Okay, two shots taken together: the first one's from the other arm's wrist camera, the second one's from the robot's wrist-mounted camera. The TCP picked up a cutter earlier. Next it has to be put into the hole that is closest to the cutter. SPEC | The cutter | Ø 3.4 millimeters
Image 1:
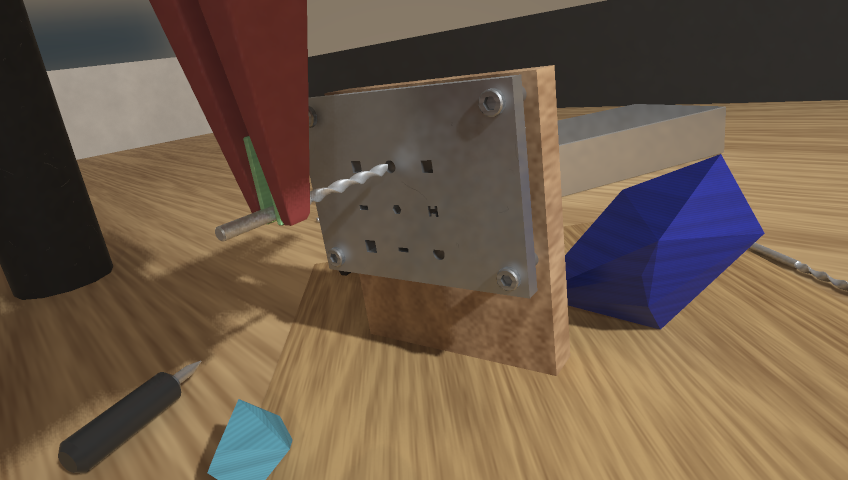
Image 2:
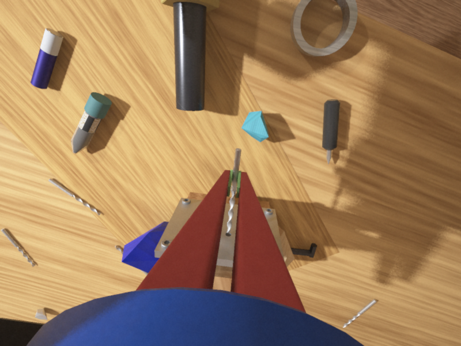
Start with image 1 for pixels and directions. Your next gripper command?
It's lined up and straight, so guide it straight in.
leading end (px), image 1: [385, 168]
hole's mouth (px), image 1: [390, 166]
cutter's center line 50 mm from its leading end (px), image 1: [245, 224]
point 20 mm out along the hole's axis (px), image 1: [344, 184]
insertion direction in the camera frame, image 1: [0.55, -0.34, 0.76]
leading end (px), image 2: [228, 231]
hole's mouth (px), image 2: [228, 234]
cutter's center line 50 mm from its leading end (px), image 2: [237, 160]
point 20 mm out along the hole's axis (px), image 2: [231, 209]
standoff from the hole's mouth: 2.4 mm
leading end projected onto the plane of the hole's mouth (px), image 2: [228, 234]
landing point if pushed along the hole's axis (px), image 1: [390, 166]

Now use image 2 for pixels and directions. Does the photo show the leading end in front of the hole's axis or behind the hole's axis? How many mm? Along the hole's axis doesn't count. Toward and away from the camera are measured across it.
in front, 0.1 mm

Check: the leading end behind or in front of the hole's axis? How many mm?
in front, 0.1 mm
